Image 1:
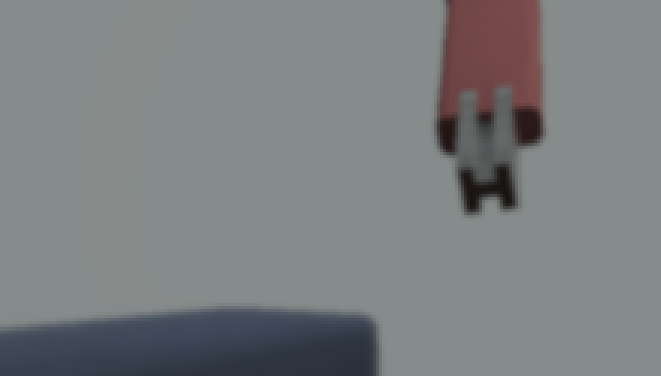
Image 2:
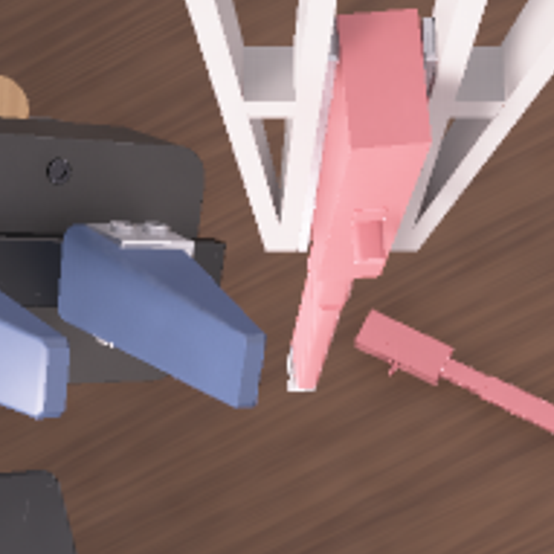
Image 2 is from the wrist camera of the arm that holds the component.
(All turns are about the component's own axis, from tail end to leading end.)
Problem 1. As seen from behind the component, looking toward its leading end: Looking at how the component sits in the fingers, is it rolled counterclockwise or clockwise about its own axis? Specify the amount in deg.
5.2° counterclockwise
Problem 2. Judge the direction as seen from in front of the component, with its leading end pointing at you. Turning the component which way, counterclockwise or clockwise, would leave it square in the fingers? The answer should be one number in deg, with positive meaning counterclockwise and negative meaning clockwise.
5.2
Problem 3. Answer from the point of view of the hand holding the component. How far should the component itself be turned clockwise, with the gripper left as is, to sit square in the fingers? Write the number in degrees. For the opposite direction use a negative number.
5.2
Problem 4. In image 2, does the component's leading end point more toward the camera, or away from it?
Away
